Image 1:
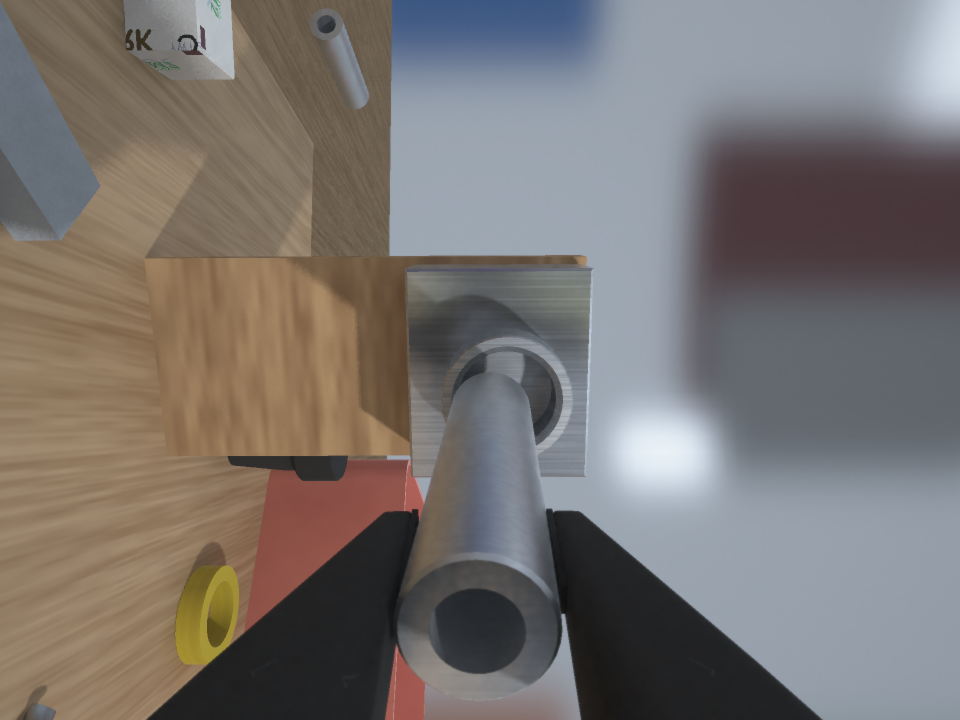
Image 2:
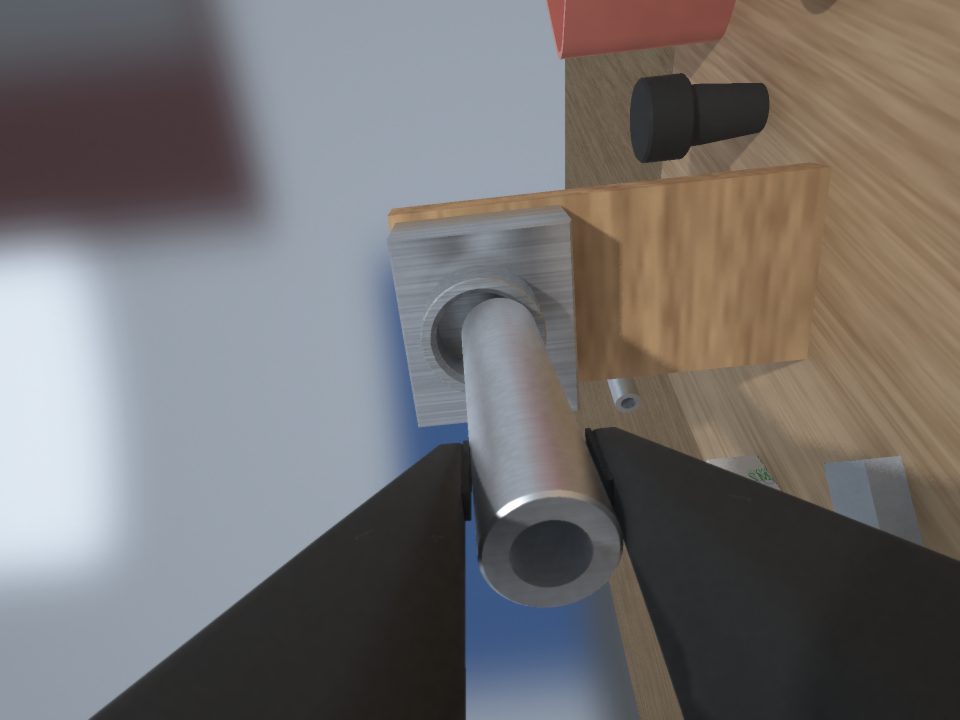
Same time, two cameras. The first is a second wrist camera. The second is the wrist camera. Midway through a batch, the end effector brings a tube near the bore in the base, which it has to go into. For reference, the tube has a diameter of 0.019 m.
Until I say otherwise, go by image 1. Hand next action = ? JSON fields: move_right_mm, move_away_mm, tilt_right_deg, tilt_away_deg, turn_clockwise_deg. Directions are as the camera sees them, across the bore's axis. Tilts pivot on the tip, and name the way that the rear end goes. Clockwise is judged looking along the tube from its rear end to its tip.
{"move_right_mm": 4.2, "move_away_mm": -1.3, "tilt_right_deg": 2, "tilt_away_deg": -1, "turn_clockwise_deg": 0}
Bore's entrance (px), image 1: (507, 401)
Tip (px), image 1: (490, 410)
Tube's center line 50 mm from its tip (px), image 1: (484, 505)
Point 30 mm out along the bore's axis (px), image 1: (513, 442)
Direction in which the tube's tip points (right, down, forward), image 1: [0.04, -0.22, 0.97]
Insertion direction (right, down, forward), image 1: [0.00, -0.20, 0.98]
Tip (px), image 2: (499, 334)
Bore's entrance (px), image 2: (483, 339)
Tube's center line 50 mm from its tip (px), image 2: (522, 434)
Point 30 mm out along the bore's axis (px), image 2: (487, 393)
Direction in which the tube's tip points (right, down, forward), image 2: [-0.05, -0.39, 0.92]
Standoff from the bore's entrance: 0.19 cm
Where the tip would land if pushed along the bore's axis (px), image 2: (498, 331)
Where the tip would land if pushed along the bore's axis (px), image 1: (490, 408)
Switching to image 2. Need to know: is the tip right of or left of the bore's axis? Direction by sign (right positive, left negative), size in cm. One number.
0.41
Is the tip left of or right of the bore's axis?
Right
